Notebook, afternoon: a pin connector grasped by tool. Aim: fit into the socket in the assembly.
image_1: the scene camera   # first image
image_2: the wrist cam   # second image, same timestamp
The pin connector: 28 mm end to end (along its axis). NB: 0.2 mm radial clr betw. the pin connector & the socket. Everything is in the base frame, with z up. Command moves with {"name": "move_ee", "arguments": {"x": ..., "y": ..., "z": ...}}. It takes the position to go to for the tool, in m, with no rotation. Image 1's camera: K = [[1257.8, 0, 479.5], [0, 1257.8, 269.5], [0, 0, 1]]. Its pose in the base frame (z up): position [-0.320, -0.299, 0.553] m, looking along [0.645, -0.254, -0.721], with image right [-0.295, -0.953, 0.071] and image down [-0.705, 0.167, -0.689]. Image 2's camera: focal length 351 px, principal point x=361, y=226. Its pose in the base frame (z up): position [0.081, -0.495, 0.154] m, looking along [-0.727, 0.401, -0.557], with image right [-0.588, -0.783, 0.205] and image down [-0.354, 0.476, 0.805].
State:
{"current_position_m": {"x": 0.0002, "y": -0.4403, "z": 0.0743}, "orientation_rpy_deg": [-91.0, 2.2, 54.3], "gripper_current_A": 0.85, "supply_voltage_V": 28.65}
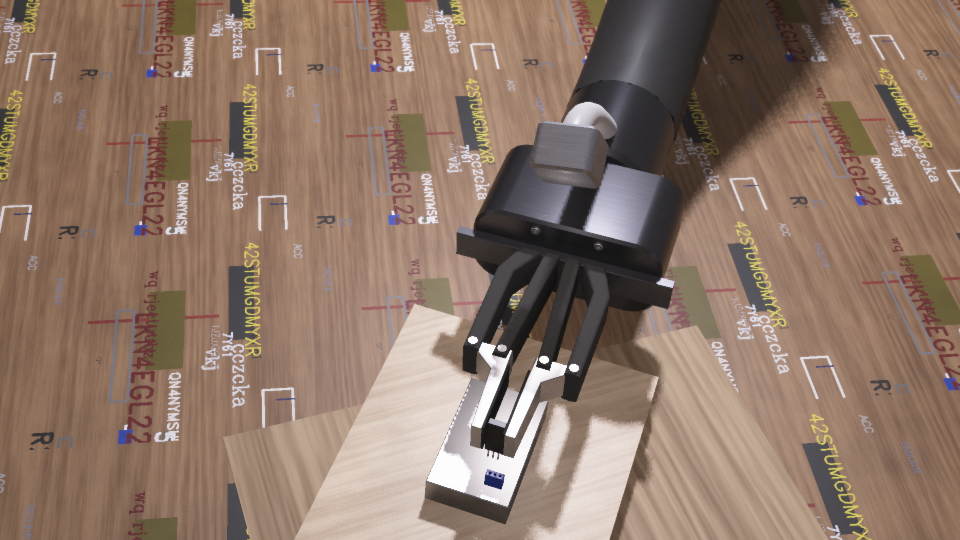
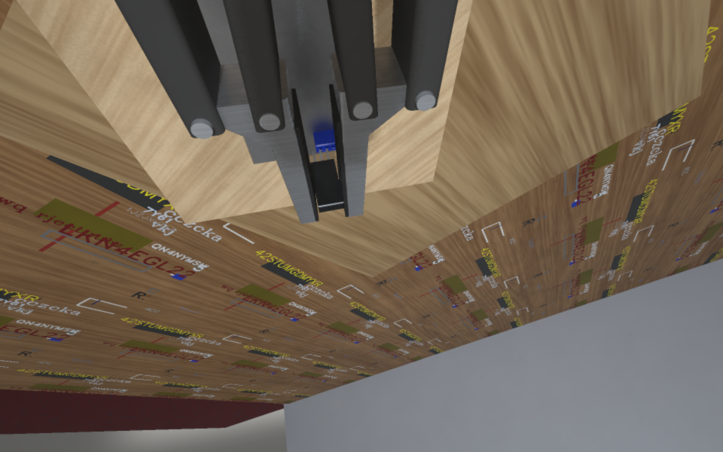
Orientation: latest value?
[-91.0, 2.2, 54.3]
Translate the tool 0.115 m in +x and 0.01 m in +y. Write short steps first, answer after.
Now at {"x": 0.0002, "y": -0.4403, "z": 0.0743}
Move by {"x": 0.1150, "y": 0.0100, "z": 0.0000}
x: 0.0002 + 0.1150 = 0.1152
y: -0.4403 + 0.0100 = -0.4303
z: 0.0743 + 0.0000 = 0.0743
Answer: {"name": "move_ee", "arguments": {"x": 0.1152, "y": -0.4303, "z": 0.0743}}
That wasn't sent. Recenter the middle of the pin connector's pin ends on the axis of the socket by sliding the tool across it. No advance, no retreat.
{"name": "move_ee", "arguments": {"x": -0.0056, "y": -0.4401, "z": 0.0743}}
